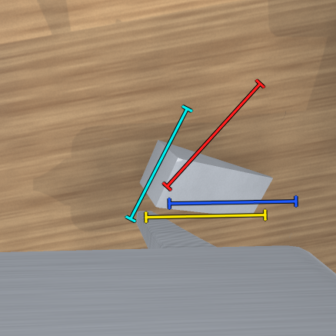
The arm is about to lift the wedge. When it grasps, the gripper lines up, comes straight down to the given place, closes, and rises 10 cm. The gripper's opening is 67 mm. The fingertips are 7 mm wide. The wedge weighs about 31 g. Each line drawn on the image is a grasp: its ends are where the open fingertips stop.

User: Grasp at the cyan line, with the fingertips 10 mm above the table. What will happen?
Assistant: It's held firmly, and lifts cleanly.
